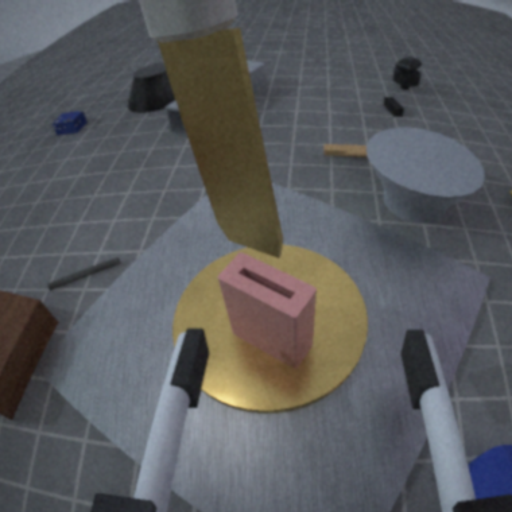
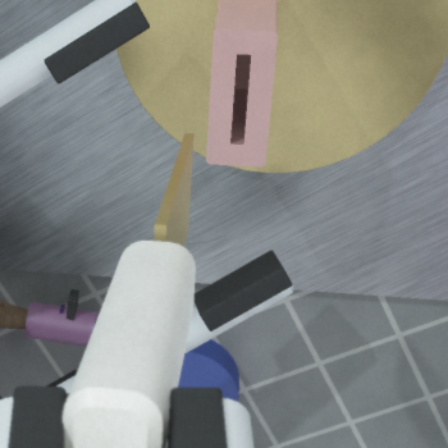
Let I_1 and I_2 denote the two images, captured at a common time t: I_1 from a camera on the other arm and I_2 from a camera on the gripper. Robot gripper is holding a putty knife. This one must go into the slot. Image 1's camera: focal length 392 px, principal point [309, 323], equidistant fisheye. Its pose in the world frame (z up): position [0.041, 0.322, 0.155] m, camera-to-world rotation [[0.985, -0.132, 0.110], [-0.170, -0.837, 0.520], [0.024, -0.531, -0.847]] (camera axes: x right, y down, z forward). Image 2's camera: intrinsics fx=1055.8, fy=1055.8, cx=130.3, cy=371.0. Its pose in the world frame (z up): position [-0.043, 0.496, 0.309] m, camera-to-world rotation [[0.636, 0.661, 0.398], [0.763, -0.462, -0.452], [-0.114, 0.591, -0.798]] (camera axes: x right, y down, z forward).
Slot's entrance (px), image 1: [266, 282]
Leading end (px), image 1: [253, 248]
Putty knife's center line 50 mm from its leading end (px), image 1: [213, 105]
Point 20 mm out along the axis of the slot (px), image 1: [262, 249]
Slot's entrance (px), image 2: [240, 100]
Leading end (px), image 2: [189, 172]
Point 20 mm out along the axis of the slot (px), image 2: [238, 130]
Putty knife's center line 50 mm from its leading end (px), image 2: [168, 246]
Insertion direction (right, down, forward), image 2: [0.11, -0.59, 0.80]
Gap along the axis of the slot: 35 mm
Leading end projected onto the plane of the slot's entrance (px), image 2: [198, 118]
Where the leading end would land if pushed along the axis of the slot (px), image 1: [261, 308]

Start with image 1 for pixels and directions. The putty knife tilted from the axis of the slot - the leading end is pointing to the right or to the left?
Right

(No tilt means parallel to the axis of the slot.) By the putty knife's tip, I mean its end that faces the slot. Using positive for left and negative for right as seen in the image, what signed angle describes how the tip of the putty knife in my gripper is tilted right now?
-7°

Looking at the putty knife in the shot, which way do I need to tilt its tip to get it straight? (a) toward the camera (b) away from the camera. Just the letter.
b

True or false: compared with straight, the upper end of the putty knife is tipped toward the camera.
False

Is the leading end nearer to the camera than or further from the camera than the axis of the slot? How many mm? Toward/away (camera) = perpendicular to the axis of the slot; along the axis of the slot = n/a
Nearer, 13 mm

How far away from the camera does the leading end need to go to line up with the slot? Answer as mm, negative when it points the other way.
13

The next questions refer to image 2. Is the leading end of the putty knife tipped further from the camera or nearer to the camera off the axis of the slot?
Further

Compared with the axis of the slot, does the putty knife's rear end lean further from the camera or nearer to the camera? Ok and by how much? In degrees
Nearer, 8°

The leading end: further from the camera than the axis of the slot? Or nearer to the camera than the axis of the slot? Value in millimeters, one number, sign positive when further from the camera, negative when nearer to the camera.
6
